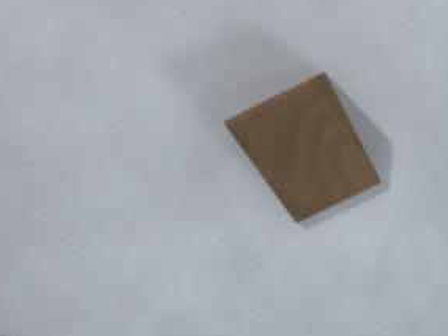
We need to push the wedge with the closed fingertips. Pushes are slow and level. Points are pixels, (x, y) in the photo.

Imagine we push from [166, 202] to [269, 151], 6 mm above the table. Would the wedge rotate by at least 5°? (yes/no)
no

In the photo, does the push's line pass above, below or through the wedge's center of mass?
Through it

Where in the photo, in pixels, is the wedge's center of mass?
[299, 137]

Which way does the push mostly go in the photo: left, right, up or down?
right
